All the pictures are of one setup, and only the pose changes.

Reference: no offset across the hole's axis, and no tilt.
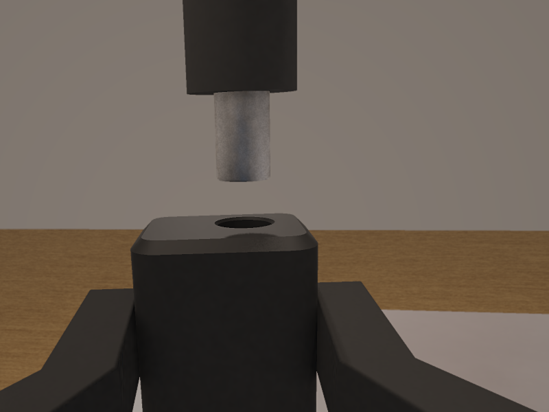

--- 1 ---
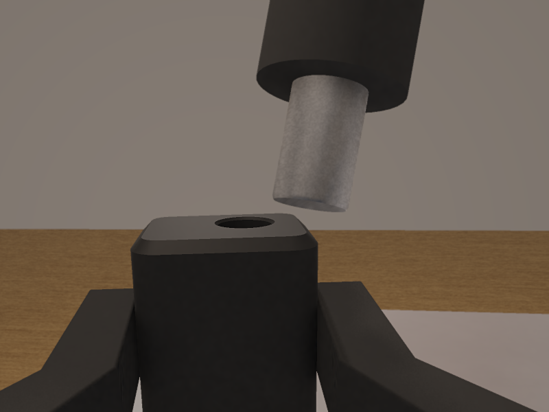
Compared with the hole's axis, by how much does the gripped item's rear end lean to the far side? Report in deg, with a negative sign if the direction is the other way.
16
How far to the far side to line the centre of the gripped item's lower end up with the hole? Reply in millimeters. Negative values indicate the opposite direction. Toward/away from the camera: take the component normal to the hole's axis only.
30.1
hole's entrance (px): (244, 222)
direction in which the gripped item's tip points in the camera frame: [-0.18, 0.98, -0.01]

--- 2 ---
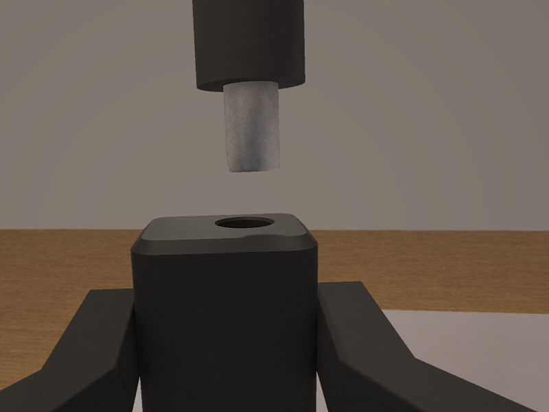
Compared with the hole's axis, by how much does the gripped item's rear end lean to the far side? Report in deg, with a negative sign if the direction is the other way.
4
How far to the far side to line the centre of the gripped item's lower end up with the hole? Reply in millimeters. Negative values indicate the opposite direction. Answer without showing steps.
-0.7
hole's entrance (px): (244, 222)
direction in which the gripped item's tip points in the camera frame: [0.04, 0.99, 0.16]

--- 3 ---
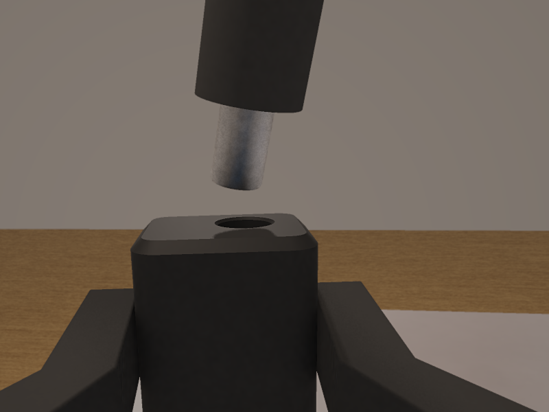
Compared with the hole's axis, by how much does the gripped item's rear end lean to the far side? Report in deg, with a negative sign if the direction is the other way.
-10
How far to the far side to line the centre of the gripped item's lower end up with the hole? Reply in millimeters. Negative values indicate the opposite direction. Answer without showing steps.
-3.4
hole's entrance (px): (244, 222)
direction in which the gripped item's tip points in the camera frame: [-0.14, 0.90, 0.41]
